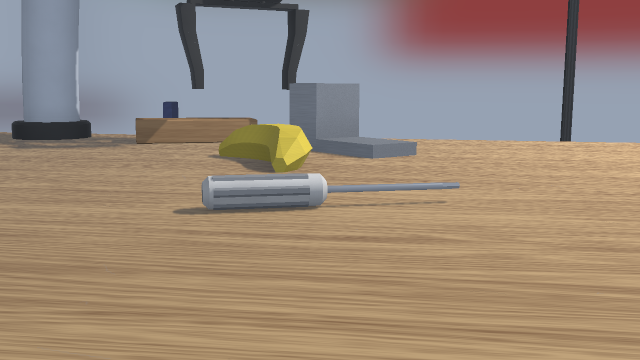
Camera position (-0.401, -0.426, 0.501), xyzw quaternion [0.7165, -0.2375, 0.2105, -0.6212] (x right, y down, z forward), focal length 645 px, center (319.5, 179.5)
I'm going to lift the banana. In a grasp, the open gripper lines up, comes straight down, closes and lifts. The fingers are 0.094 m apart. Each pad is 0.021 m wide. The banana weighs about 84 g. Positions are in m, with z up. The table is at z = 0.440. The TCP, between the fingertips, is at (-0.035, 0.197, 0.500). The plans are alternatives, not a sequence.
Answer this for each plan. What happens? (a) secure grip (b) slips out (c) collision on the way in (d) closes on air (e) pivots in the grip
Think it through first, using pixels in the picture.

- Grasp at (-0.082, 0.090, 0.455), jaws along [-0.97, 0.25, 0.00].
Open fingertips: (210, 139) and (306, 137)
Their height above the table: 0.015 m
Way in: a finger hits the stepped solid steel block at (313, 83).
Answer: c

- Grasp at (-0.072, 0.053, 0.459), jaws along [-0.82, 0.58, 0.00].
Open fingertips: (238, 135) and (343, 135)
Their height above the table: 0.019 m
Way in: a finger hits the banana at (237, 128).
Answer: c
